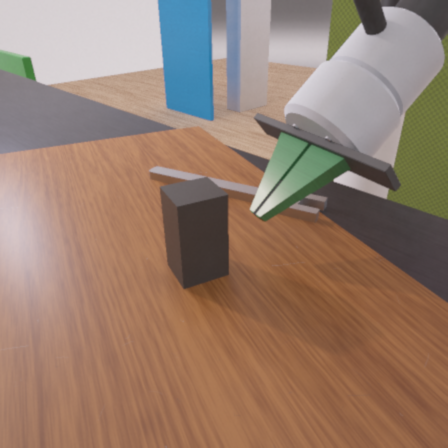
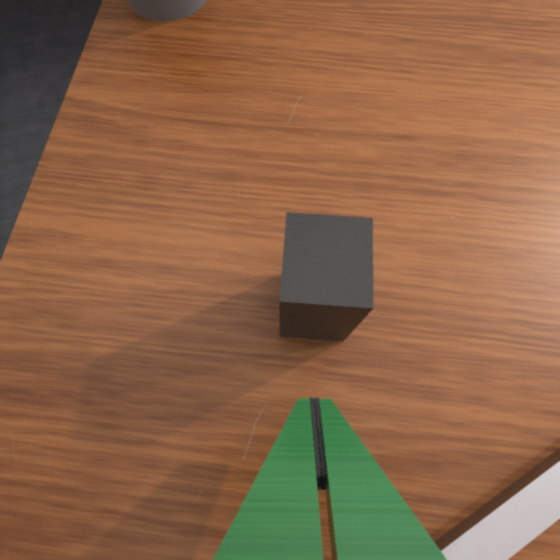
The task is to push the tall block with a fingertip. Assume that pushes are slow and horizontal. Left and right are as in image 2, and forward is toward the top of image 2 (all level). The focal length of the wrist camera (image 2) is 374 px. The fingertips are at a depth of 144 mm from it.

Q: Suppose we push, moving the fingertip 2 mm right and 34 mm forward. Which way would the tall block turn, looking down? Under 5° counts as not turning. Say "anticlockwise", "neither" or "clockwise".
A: neither

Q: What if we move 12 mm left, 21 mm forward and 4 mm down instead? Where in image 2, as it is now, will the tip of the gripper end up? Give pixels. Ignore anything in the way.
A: [283, 350]

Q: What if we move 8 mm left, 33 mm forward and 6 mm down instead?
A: [291, 324]
